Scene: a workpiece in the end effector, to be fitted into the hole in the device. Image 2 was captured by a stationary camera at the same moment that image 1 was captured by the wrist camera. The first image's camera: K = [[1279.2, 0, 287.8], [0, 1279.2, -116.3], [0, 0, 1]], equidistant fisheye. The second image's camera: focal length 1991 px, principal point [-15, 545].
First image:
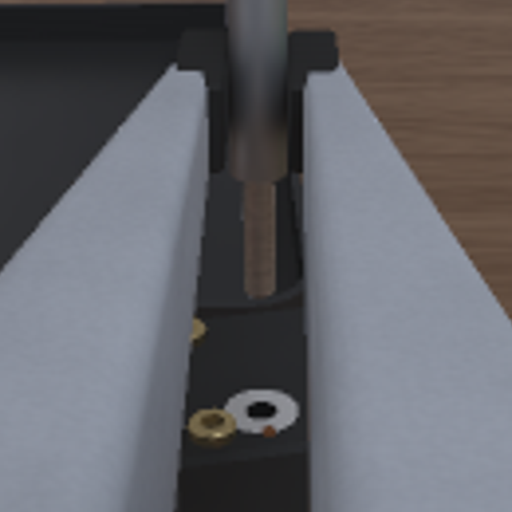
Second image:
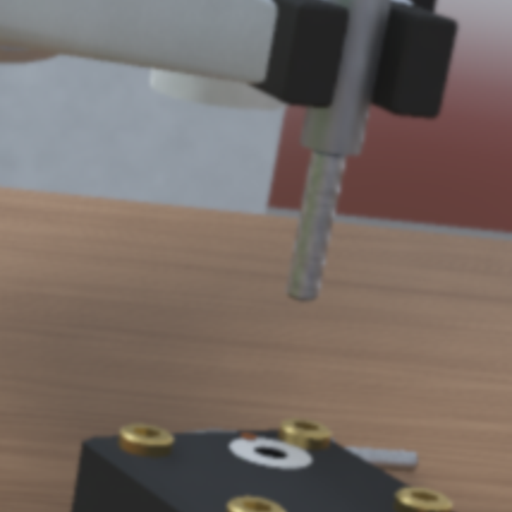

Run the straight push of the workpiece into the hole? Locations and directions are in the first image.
Yes. It's lined up and straight, so push it straight in.
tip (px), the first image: [259, 293]
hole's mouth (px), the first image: [261, 411]
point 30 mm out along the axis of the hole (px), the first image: [259, 223]
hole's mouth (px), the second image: [270, 452]
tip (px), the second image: [300, 298]
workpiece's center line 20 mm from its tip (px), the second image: [333, 130]
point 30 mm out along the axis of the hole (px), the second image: [317, 212]
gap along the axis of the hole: 20 mm
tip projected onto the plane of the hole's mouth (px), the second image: [270, 452]
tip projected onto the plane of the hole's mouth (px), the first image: [261, 411]
